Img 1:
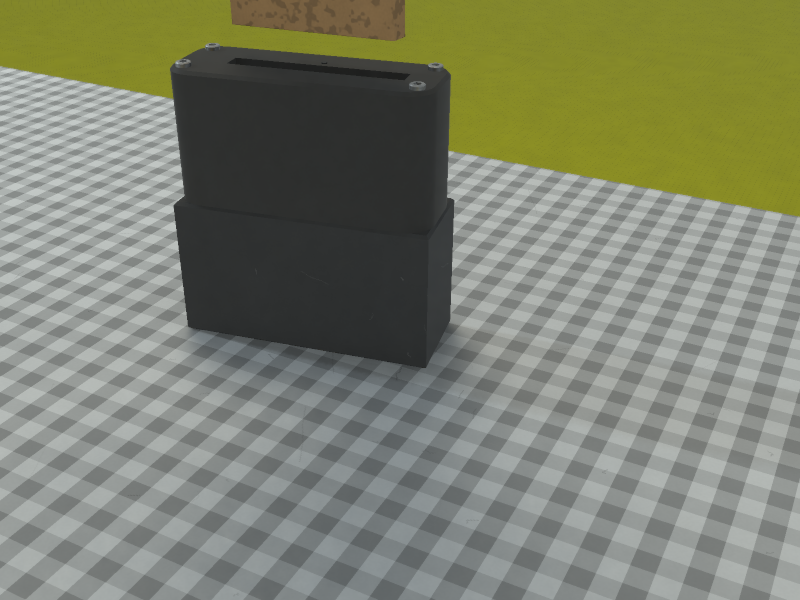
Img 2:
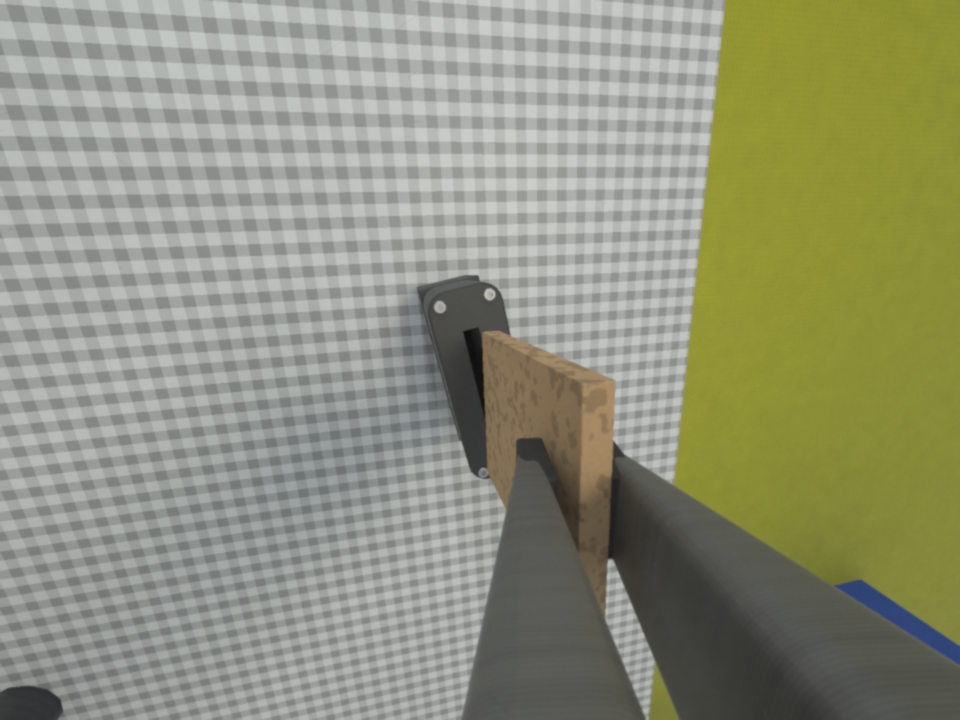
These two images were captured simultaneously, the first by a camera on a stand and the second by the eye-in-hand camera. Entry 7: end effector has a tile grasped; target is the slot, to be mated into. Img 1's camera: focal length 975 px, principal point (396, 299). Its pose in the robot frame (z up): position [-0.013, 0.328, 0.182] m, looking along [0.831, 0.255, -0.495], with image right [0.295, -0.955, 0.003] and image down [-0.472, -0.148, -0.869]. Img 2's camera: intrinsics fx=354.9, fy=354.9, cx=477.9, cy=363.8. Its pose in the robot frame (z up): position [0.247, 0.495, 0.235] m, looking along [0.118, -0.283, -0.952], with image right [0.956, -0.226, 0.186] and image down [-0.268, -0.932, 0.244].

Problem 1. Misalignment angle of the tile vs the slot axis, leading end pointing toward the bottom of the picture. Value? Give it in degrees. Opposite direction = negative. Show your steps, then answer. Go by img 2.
Leading end at (492, 404)
50 mm back along its center line: (541, 463)
If it were straight, that would be at (535, 471)
The difference has a component of 6.5 px toward the top of the picture
At about 3.41 px/mm, that's 6.5 / 3.41 = 1.9 mm
Its back end leans asin(1.9 / 50) = 2° that way, so its leading end points toward the bottom of the picture
Answer: 2
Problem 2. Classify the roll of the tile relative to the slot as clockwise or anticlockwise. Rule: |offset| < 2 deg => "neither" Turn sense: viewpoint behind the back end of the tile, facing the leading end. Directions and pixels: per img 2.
clockwise
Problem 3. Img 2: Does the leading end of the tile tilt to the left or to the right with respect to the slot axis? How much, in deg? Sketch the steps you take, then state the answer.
Leading end at (492, 404)
50 mm back along its center line: (541, 463)
If it were straight, that would be at (535, 471)
The difference has a component of 6.0 px to the right
At about 3.64 px/mm, that's 6.0 / 3.64 = 1.6 mm
Its back end leans asin(1.6 / 50) = 2° that way, so its leading end points to the left
Answer: left, 2 deg
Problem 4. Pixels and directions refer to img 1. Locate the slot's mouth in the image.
(317, 68)
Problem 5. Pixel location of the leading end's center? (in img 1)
(315, 30)
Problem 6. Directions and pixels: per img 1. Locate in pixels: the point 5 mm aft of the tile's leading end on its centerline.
(314, 13)
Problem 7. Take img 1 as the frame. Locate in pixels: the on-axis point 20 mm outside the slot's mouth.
(314, 3)
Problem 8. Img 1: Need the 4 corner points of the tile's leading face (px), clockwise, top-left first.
(232, 24), (244, 20), (405, 37), (394, 41)
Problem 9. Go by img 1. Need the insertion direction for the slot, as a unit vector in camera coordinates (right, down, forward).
[0.00, 0.87, 0.49]
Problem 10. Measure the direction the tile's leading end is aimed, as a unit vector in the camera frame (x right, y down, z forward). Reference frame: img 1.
[0.01, 0.89, 0.45]
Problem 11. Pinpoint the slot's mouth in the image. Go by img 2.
(486, 394)
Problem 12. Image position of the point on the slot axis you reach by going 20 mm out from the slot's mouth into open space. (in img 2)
(497, 412)
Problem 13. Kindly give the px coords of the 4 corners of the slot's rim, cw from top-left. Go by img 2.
(462, 331), (478, 326), (508, 451), (493, 455)
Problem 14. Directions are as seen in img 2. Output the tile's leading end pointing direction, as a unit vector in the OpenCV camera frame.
[-0.22, -0.20, 0.95]
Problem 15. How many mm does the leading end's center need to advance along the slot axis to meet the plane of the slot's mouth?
11.8 mm
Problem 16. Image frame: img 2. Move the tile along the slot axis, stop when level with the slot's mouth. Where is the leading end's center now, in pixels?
(486, 394)
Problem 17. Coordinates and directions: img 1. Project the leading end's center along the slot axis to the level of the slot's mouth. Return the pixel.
(317, 68)
